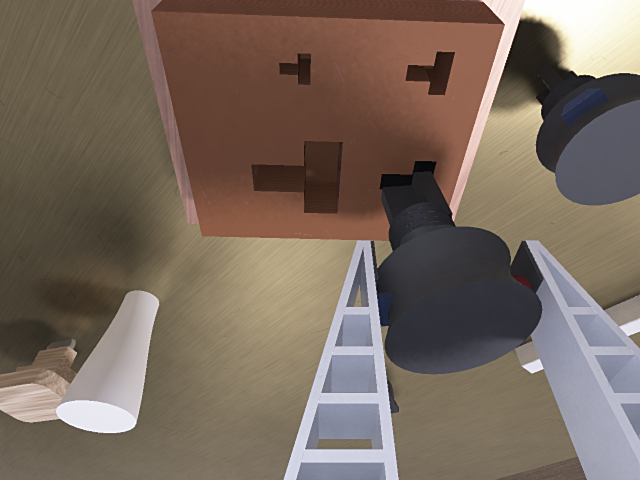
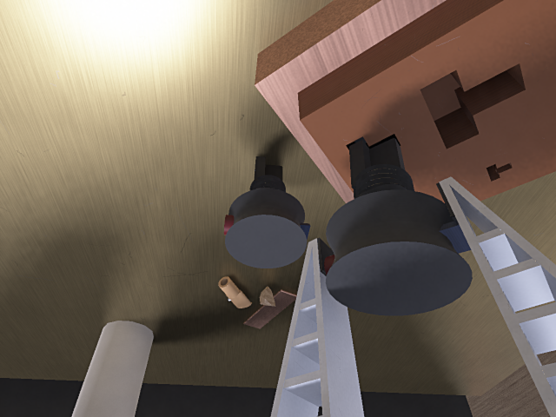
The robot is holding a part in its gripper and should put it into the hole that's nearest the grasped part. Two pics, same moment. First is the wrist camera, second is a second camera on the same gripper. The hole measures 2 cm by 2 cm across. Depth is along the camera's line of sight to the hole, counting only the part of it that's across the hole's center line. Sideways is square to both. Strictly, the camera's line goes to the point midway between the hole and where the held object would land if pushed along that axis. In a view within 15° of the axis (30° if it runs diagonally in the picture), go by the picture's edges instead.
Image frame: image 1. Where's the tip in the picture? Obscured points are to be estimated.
[404, 191]
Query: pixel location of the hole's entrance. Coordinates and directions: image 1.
[405, 182]
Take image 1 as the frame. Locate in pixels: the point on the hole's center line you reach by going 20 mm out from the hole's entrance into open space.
[413, 215]
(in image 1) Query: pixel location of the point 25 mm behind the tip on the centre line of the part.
[421, 234]
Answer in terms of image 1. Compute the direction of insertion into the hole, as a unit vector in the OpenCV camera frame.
[0.00, -0.69, 0.72]
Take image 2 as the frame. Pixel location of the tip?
[377, 150]
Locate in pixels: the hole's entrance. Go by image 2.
[376, 150]
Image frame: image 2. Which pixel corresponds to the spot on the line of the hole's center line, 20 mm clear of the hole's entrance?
[385, 179]
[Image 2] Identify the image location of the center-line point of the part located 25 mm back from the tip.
[383, 191]
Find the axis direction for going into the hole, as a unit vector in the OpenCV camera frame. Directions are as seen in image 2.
[0.00, -0.70, 0.71]
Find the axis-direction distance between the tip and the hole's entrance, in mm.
3.2
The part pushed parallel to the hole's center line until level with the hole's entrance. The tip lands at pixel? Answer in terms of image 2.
[376, 146]
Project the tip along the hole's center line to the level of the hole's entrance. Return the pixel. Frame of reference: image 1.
[402, 186]
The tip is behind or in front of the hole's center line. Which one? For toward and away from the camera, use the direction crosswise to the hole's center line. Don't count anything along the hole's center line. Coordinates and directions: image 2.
in front
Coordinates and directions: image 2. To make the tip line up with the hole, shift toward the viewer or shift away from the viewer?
away
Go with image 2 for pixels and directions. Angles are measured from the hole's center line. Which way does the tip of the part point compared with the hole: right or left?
Right
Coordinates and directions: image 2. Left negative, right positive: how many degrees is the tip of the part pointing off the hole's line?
6°
